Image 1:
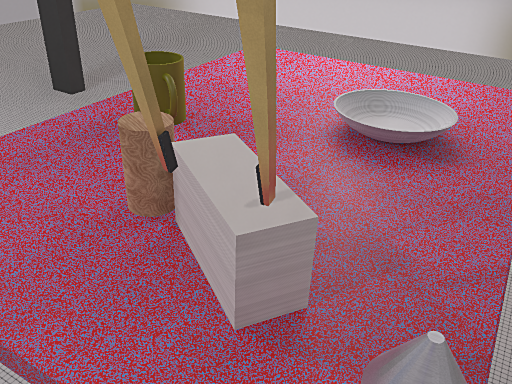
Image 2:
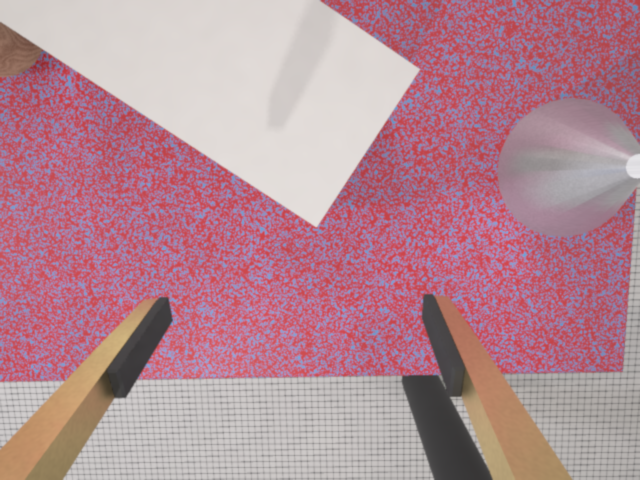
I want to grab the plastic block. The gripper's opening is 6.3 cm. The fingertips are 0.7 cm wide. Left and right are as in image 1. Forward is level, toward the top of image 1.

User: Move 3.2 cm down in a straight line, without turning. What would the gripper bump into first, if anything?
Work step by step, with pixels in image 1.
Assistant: Path of the gripper's tip: (217, 184) to (217, 230)
Height above the table: 12.9 cm to 9.7 cm
Nothing is in the way.
Answer: Nothing
